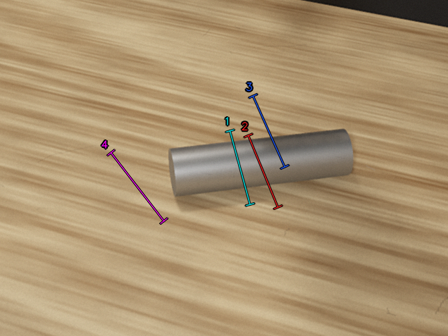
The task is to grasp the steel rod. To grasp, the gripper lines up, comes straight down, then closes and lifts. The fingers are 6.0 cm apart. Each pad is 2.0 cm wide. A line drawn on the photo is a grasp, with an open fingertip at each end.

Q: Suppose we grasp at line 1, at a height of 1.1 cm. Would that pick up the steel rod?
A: Yes
